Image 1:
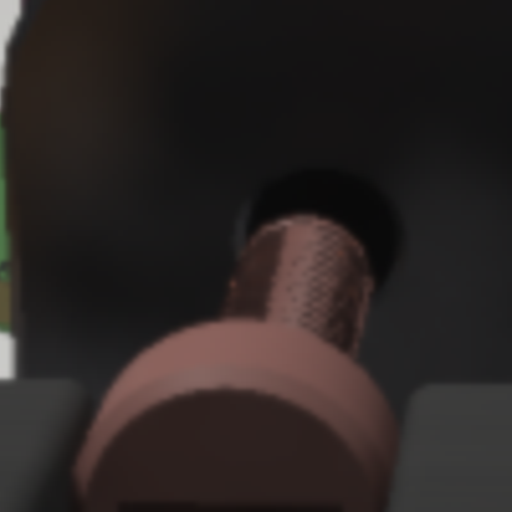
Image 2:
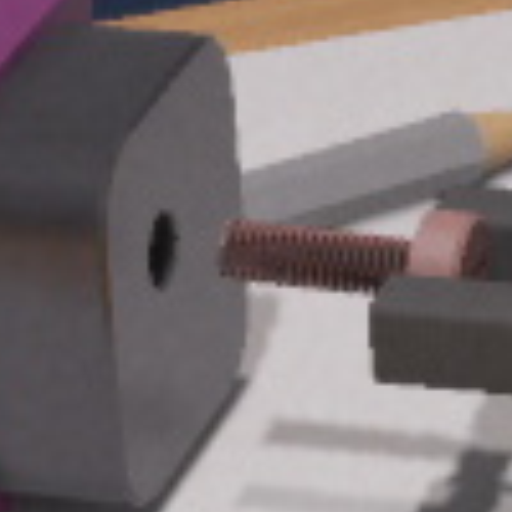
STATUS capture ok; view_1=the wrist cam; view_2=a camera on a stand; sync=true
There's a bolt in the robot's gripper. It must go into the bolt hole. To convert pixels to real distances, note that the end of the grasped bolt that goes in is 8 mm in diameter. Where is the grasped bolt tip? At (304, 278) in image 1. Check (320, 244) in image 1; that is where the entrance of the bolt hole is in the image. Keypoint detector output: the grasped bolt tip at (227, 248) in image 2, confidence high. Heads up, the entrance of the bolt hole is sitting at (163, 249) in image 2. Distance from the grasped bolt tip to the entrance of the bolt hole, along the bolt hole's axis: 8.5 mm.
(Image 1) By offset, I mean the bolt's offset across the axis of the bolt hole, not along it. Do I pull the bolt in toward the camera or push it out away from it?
Push it out away from the camera, 0.8 mm.
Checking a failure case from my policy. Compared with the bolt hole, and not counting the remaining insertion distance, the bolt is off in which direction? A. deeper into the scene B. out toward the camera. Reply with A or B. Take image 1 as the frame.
B
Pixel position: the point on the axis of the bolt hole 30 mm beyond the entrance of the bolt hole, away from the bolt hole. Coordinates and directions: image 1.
(258, 439)
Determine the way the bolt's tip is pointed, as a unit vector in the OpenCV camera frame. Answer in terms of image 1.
[-0.01, -0.29, 0.96]
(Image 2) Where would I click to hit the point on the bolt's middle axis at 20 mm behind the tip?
(382, 266)
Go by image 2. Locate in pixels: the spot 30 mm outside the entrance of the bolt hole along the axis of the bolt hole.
(394, 270)
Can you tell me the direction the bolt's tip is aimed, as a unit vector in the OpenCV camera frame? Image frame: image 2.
[-0.95, -0.12, 0.29]
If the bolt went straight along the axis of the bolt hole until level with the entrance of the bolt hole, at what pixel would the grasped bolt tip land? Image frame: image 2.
(162, 243)
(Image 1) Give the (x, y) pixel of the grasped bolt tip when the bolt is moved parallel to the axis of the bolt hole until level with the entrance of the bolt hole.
(320, 231)
